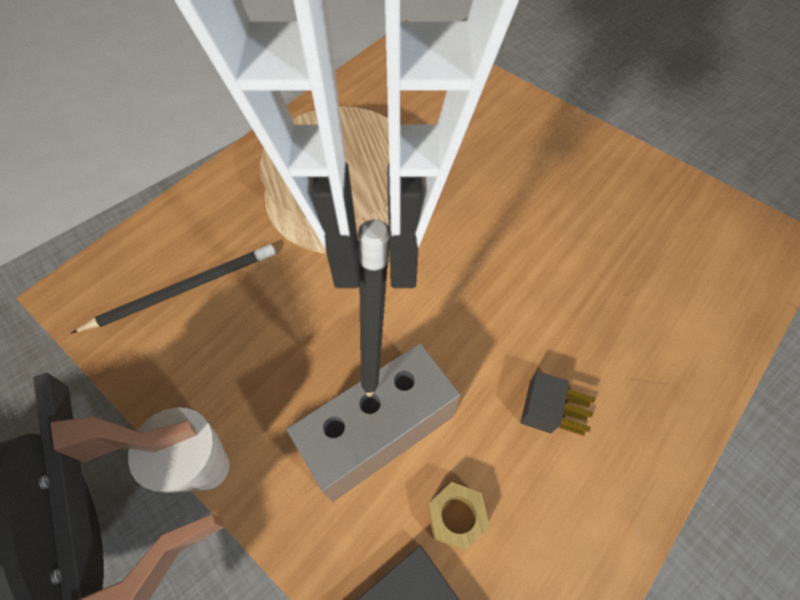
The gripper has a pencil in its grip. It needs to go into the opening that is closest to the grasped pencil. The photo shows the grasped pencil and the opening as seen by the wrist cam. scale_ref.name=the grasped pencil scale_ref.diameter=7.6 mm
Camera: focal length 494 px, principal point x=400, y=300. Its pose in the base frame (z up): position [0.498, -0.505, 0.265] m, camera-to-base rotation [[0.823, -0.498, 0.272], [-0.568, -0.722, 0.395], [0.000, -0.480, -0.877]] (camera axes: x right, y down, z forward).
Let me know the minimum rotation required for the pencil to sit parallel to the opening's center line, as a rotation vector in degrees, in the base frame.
[-2, -3, 0]
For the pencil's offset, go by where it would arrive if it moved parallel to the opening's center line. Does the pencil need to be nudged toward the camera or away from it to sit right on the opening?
Toward it
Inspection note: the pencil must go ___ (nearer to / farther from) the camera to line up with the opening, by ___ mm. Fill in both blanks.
Nearer to, 1.2 mm
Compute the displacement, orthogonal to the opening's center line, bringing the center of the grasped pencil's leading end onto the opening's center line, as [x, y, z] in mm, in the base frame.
[-0.7, -1.0, 0.0]
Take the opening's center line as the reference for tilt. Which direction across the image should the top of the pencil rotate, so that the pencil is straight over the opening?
Left
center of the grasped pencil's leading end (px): x=369, y=396
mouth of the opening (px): x=370, y=403
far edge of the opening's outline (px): x=368, y=393
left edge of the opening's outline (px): x=359, y=405
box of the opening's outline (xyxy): [359, 392, 380, 414]
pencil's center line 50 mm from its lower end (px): x=370, y=354
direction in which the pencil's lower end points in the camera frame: [-0.06, 0.48, 0.87]
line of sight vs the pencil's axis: 18°
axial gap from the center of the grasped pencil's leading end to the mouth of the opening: 6.3 mm
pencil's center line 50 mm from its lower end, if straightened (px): x=362, y=354
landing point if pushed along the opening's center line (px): x=370, y=400
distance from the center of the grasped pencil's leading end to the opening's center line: 1.3 mm
